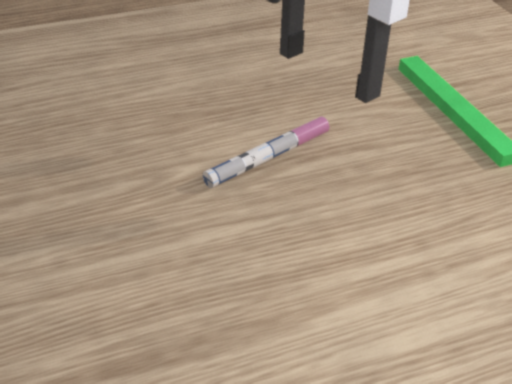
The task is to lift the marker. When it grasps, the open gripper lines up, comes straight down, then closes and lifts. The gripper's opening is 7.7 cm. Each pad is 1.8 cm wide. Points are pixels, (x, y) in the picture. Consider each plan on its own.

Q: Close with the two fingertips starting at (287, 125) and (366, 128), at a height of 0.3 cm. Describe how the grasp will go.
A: A finger catches its edge, and pushes it aside.

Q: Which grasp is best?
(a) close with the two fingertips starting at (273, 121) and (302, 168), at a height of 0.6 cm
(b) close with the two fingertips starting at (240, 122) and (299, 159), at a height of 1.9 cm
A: (a)

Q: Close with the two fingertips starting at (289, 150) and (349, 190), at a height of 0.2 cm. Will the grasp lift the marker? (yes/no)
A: no

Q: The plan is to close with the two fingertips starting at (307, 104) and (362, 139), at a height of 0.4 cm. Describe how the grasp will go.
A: The fingers miss it, and close on air.

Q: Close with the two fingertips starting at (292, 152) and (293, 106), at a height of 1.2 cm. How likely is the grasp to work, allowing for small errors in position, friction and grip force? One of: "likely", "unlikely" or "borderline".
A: borderline
